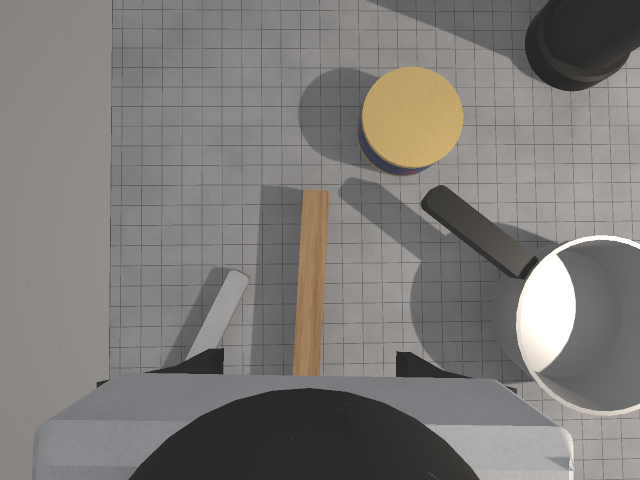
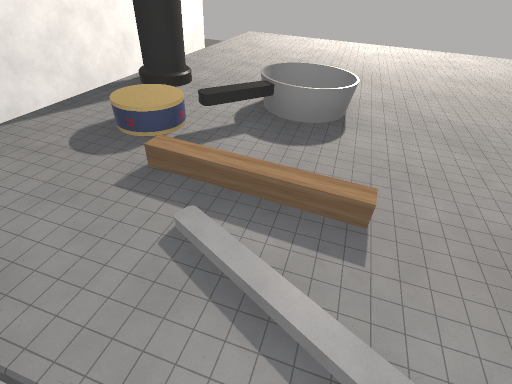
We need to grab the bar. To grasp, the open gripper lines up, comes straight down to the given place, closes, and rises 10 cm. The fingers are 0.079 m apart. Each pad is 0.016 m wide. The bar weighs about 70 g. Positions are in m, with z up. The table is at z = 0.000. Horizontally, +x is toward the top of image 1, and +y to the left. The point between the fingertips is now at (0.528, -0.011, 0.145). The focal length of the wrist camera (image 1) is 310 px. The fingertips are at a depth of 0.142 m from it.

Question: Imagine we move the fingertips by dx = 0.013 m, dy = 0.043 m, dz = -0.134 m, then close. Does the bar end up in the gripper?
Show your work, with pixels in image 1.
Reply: Open fingertips: (218, 294) and (308, 296)
Their height above the table: 0.012 m
Way in: a finger hits the bar at (308, 289).
Answer: No
